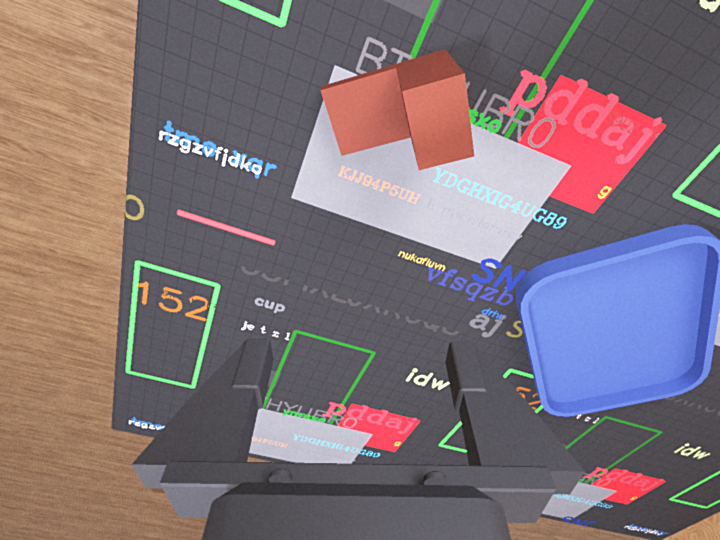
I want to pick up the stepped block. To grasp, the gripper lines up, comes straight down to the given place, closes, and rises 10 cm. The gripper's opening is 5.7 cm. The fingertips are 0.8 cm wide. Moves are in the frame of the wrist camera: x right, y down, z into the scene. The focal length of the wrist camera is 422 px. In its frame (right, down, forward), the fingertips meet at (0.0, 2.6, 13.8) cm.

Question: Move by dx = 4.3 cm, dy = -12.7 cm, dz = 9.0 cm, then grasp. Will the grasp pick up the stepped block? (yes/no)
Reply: yes
